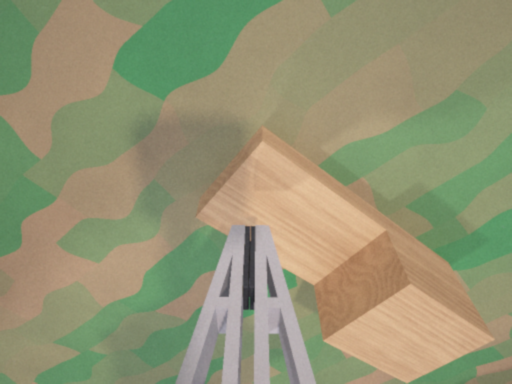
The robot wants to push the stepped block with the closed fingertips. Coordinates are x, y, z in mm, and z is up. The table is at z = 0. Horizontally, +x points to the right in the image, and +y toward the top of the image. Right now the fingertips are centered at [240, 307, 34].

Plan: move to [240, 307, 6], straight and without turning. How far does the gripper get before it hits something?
About 22 mm

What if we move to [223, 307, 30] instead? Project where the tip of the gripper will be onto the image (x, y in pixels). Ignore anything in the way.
[200, 227]
